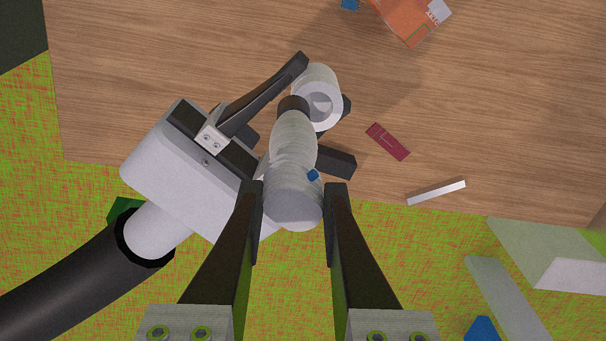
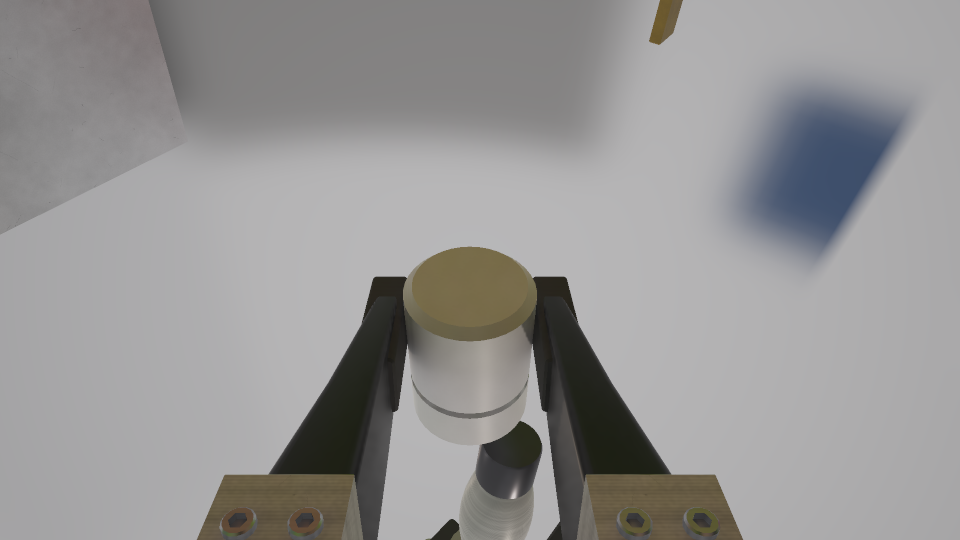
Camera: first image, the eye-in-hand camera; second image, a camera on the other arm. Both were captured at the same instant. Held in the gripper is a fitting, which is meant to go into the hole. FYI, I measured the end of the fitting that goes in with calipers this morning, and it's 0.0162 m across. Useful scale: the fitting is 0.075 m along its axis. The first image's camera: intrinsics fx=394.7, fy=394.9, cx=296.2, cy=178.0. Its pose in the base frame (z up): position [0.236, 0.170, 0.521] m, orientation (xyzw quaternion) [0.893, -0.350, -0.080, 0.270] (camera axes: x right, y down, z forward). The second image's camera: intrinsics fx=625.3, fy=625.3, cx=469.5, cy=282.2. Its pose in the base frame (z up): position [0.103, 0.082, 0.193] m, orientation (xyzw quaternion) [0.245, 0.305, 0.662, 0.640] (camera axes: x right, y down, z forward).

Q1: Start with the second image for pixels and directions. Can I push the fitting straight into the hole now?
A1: Not yet. Tilt the fitting's rear end 6 degrees right and 5 degrees farther from the camera, pivoting on its tip. Move the fitting 11 mm left and 5 mm farther from the camera. Then push it straight in.
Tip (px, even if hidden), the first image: [293, 108]
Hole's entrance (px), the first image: [316, 107]
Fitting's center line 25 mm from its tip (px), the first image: [293, 135]
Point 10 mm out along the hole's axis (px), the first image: [317, 114]
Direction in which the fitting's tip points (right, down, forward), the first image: [0.00, -0.62, 0.79]
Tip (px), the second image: [512, 442]
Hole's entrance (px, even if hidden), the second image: [469, 397]
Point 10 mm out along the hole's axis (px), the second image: [469, 419]
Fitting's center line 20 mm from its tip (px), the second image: [501, 486]
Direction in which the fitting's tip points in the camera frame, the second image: [0.10, -0.78, -0.62]
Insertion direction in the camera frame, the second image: [0.00, -0.73, -0.69]
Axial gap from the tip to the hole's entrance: 11 mm
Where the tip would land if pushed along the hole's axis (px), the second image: [514, 417]
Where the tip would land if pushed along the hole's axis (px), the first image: [293, 101]

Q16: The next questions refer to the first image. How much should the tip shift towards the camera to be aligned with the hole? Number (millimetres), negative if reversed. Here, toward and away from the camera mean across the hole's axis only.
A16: -4
